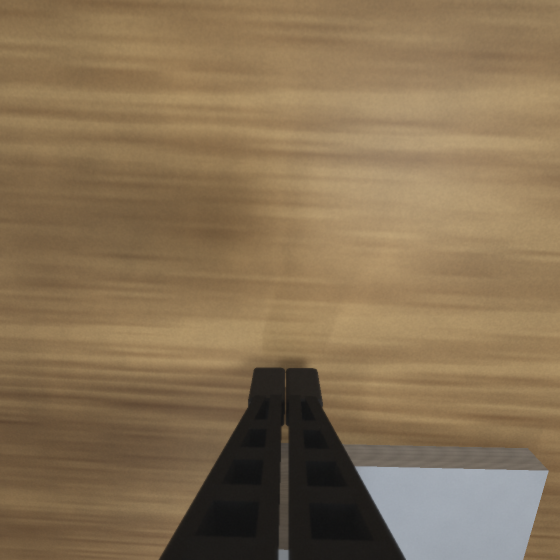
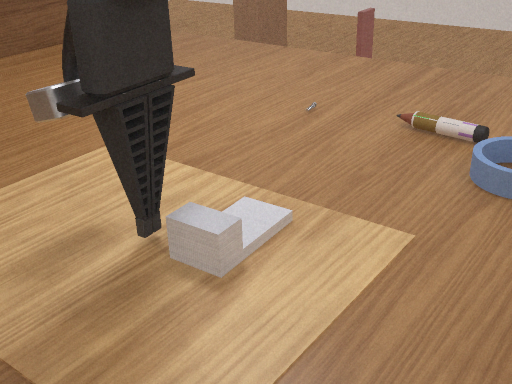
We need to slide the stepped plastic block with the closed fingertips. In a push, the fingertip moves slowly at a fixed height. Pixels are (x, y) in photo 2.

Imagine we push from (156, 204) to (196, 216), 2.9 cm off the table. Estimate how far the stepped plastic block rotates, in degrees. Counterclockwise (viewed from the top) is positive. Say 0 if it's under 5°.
6
